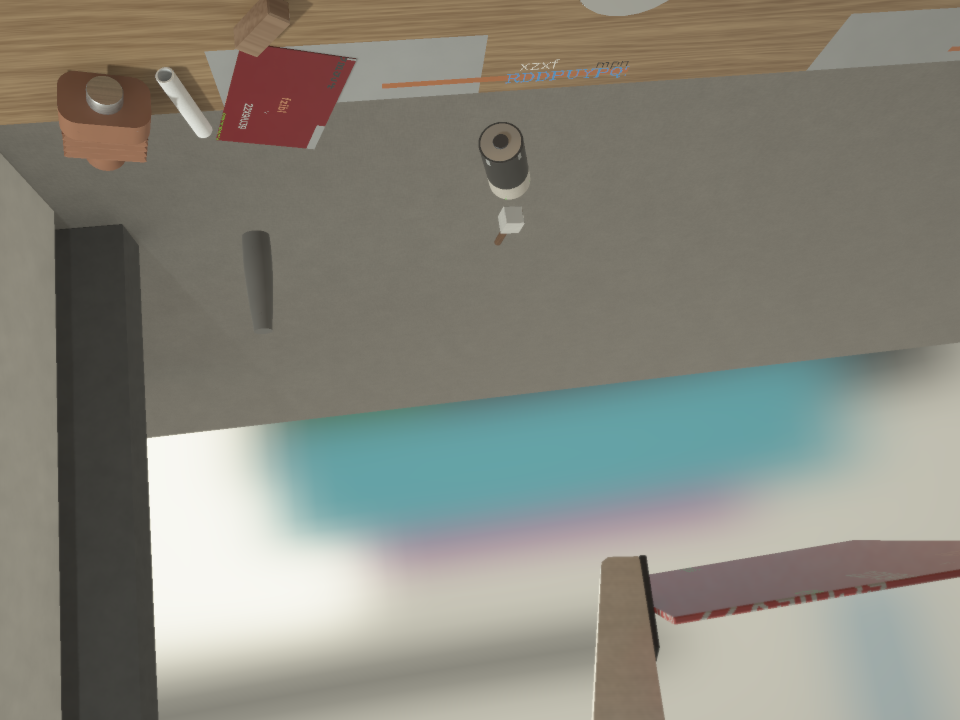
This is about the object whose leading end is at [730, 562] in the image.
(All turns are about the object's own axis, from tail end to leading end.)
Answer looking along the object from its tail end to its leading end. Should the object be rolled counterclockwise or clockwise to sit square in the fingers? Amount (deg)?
Clockwise, 8°
